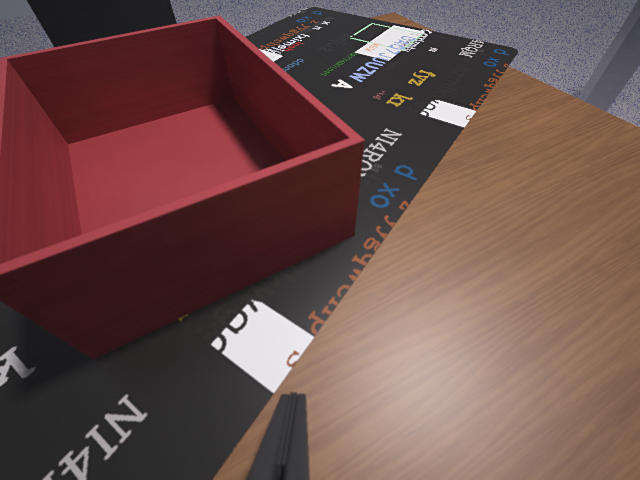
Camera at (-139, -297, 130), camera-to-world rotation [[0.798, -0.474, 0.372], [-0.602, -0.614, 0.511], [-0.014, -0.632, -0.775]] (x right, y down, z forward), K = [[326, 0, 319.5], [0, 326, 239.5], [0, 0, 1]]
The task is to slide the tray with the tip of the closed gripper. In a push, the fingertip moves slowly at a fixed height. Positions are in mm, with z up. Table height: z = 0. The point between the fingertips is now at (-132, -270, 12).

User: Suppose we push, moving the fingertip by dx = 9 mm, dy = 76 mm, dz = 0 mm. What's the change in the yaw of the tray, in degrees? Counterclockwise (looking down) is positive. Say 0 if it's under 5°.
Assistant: 0

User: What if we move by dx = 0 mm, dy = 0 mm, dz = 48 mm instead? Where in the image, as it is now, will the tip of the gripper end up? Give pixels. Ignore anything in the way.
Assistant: (277, 354)

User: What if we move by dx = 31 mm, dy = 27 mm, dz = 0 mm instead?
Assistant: (320, 296)
